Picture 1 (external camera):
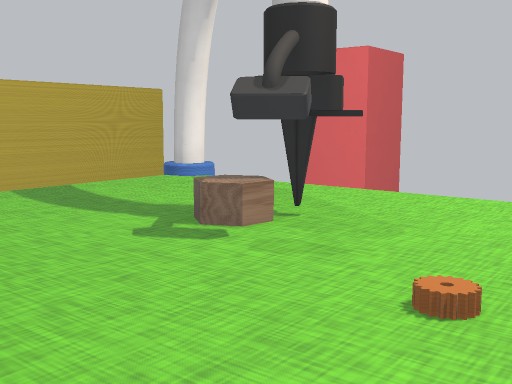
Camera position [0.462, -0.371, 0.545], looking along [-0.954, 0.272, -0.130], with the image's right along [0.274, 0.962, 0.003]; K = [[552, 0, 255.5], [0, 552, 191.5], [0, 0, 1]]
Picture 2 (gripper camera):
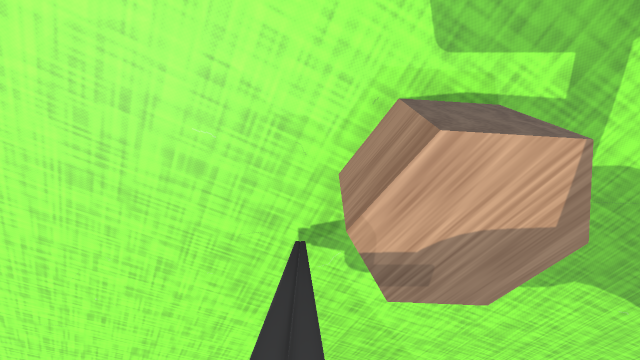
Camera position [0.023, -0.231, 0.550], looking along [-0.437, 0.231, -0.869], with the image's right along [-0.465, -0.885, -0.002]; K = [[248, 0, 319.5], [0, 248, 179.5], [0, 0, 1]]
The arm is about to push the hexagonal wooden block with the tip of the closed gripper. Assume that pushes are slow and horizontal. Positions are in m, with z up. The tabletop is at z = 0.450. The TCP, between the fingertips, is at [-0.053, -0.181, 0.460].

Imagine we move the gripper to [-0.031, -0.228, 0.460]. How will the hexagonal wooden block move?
It slides, and turns clockwise by about 25° (seen from above).
